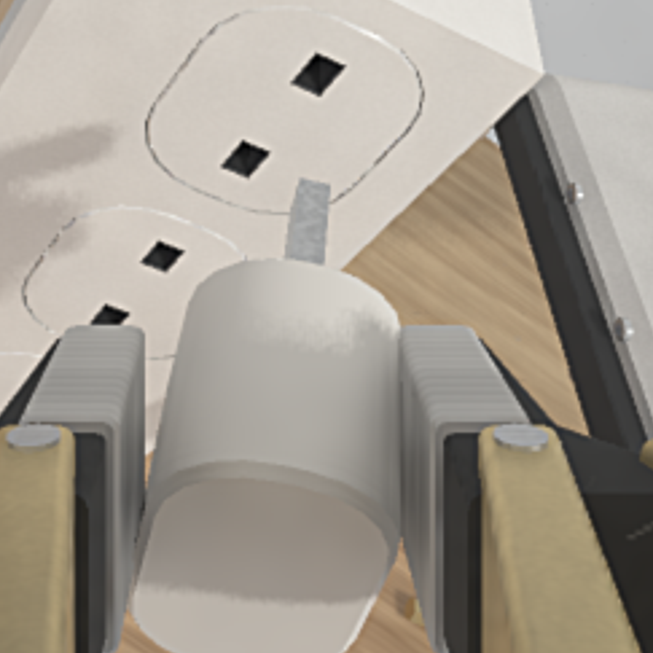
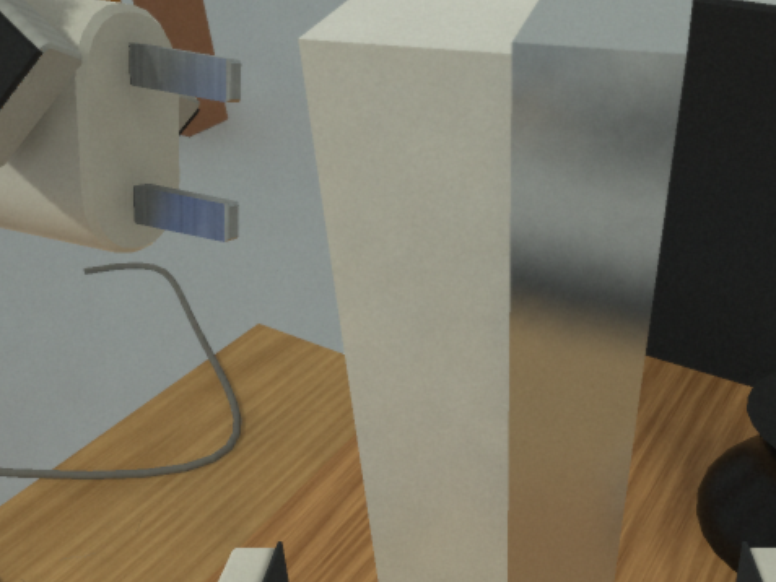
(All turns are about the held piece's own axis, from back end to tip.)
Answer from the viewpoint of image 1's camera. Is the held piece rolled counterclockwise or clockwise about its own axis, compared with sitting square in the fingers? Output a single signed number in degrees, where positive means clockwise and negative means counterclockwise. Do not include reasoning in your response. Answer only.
11
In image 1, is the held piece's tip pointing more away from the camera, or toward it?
Away
